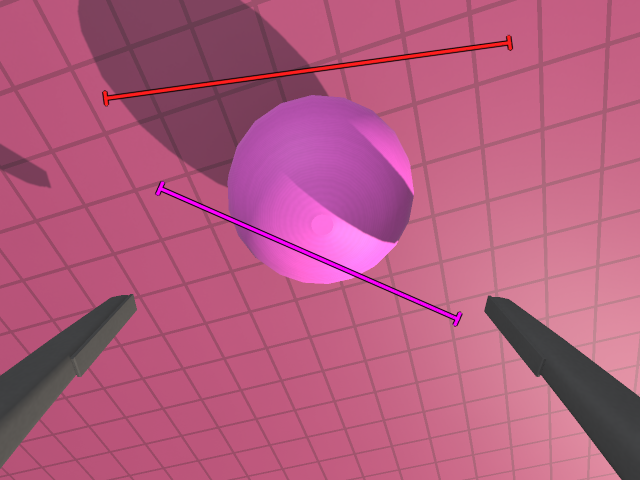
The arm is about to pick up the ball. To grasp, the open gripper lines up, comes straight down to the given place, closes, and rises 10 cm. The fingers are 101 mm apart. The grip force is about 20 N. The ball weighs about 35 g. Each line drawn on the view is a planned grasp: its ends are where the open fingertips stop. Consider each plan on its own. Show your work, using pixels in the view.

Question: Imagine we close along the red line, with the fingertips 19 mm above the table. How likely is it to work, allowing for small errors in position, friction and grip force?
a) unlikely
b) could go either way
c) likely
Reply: Open fingertips: (105, 98) and (509, 42)
Way in: clear.
Between the pads: nothing. They close 3 mm to the side of it.
Answer: a

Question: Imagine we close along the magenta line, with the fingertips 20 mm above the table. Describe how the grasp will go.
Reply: Open fingertips: (160, 188) and (457, 319)
Way in: clear.
The fingers overlap it by 21 mm from their tips.
They only catch its edge, so the first finger pushes it aside.
Answer: A finger catches its edge, and pushes it aside.
